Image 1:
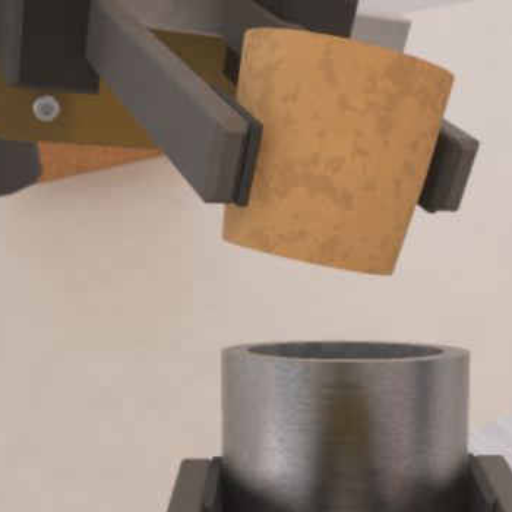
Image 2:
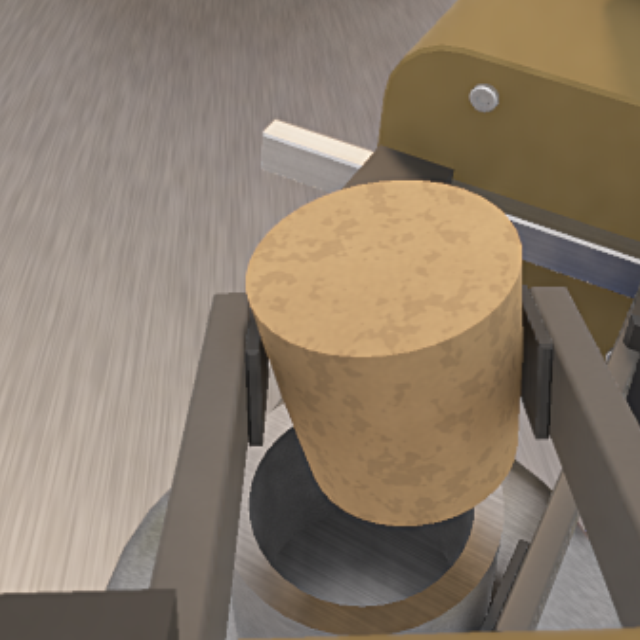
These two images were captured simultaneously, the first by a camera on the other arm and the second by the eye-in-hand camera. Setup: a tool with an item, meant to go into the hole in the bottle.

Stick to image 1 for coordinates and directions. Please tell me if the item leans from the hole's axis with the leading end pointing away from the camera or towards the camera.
Away
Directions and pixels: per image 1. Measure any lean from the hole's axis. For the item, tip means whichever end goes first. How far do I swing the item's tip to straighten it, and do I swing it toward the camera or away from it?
5°, toward the camera
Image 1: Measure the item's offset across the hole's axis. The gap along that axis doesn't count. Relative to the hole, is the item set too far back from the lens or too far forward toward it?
Too far forward toward the lens, 2.1 mm.
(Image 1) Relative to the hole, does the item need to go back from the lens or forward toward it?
Back from the lens, 2.1 mm.
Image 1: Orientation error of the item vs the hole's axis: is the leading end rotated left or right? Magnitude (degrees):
Left, 12°
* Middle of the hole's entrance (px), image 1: (344, 349)
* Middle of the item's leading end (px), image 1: (307, 256)
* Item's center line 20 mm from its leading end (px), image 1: (341, 96)
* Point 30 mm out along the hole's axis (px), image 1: (346, 114)
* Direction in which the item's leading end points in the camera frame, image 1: [-0.21, 0.96, 0.17]
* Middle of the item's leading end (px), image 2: (413, 441)
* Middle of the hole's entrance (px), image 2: (361, 499)
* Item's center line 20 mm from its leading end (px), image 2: (388, 298)
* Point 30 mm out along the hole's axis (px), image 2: (363, 332)
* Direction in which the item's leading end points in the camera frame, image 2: [0.14, 0.81, 0.57]
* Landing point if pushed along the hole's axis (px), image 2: (409, 502)
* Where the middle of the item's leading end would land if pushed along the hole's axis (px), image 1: (306, 351)
